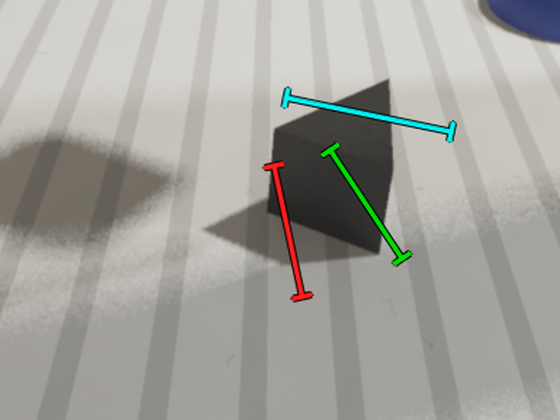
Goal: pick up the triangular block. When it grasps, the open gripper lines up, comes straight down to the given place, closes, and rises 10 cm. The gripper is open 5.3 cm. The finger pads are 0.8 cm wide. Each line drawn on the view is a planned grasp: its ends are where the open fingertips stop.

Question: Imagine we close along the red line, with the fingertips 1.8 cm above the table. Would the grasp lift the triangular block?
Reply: No.
